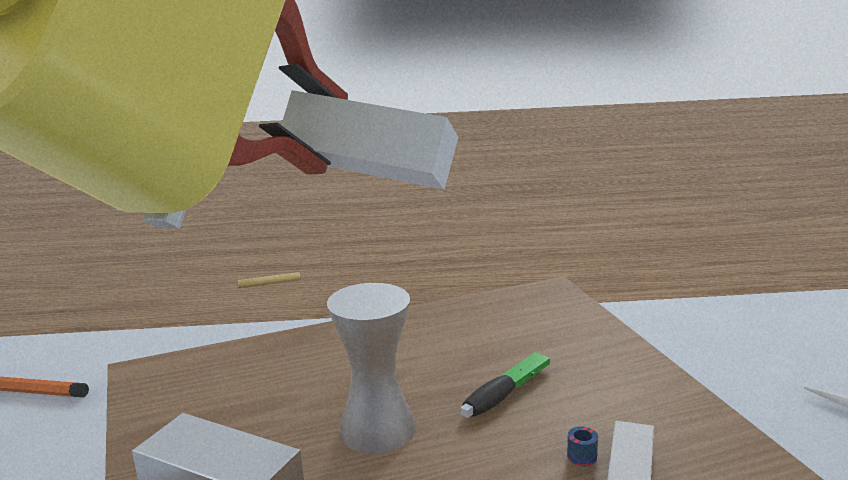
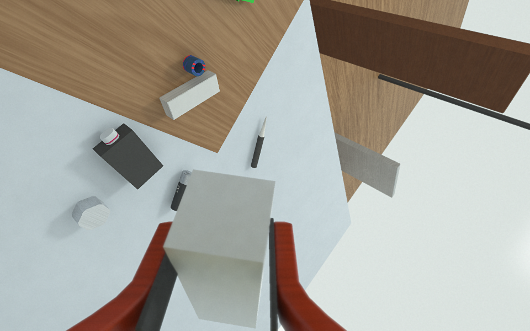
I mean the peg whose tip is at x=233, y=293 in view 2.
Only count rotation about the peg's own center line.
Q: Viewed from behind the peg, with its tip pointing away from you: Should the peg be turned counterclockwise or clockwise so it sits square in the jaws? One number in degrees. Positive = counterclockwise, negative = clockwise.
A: 8
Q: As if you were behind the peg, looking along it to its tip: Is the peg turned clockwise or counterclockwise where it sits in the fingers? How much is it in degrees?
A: clockwise, 8 deg
